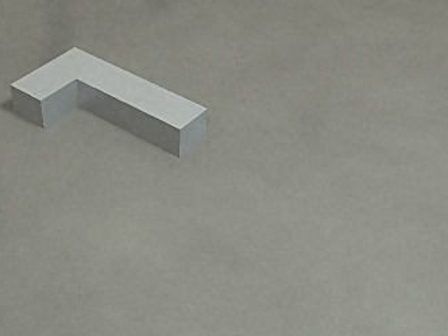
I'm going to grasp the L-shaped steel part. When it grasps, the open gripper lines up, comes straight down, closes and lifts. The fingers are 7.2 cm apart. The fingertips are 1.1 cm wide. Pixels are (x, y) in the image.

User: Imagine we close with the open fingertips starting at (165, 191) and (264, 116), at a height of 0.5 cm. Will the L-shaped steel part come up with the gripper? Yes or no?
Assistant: No
